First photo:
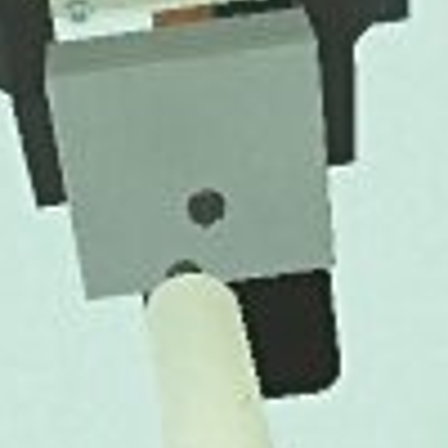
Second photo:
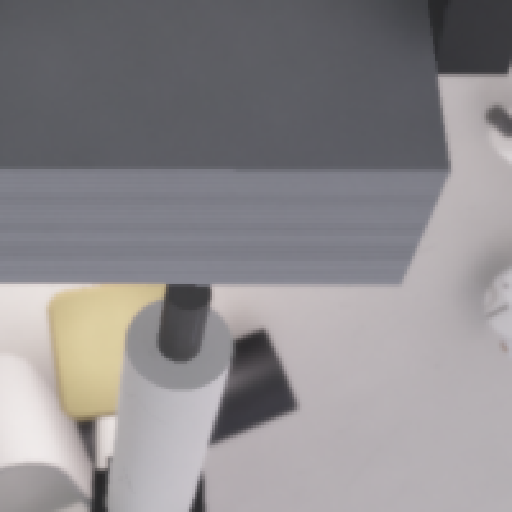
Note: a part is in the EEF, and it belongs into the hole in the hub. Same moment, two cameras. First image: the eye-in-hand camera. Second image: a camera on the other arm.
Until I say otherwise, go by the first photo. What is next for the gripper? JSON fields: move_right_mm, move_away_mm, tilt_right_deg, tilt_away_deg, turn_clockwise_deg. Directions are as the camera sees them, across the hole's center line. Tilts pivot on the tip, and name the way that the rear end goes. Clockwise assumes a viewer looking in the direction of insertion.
{"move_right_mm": 4.4, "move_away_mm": 1.0, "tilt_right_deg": -2, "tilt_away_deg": -1, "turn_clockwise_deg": 0}
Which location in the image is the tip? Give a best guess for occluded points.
(183, 276)
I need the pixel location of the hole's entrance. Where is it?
(206, 208)
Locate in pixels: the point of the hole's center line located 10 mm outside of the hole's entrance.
(211, 238)
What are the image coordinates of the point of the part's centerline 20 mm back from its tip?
(199, 354)
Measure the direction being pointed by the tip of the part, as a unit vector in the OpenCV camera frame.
[-0.10, -0.54, 0.83]
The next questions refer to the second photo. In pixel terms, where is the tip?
(189, 290)
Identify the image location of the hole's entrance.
(158, 165)
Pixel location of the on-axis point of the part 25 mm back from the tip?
(167, 403)
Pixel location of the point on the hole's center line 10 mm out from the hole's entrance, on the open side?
(152, 230)
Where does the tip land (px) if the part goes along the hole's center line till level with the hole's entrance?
(208, 156)
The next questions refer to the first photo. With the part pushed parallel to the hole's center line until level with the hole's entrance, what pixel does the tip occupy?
(175, 206)
